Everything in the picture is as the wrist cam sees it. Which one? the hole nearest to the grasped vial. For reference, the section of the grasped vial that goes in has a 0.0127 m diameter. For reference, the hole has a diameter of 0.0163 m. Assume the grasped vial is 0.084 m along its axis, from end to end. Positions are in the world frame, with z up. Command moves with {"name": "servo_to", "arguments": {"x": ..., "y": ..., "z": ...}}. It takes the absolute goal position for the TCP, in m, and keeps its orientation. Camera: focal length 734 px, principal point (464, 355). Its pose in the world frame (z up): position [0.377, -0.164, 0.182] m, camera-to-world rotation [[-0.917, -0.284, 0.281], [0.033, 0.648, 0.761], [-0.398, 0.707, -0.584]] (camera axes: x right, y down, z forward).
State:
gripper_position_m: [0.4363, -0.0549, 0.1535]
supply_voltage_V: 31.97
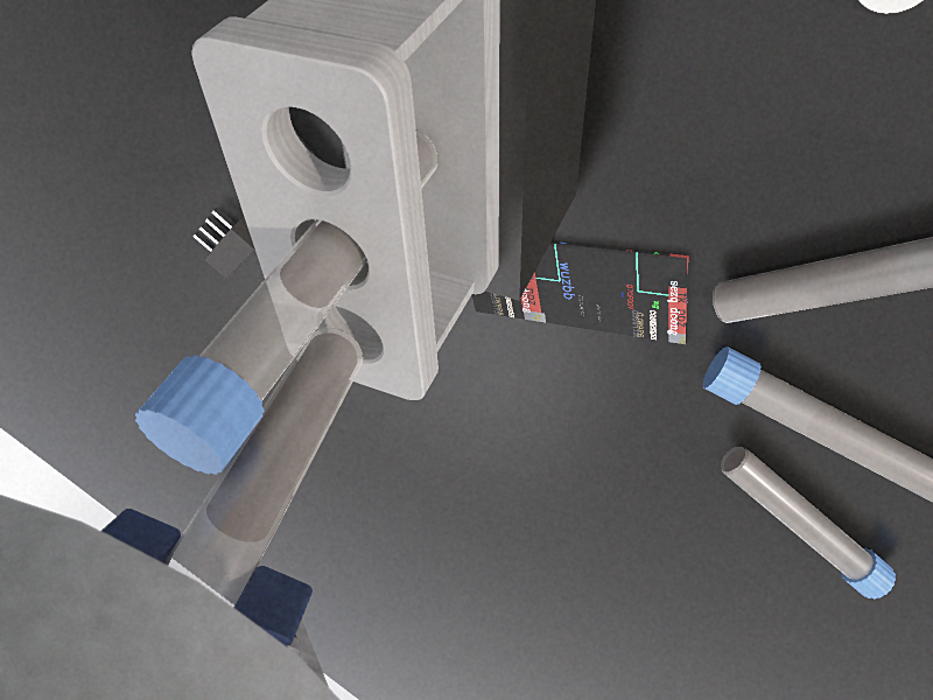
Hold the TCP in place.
{"name": "servo_to", "arguments": {"x": 0.4363, "y": -0.0549, "z": 0.1535}}
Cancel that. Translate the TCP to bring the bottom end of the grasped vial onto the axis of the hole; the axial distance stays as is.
{"name": "servo_to", "arguments": {"x": 0.4365, "y": -0.0536, "z": 0.1535}}
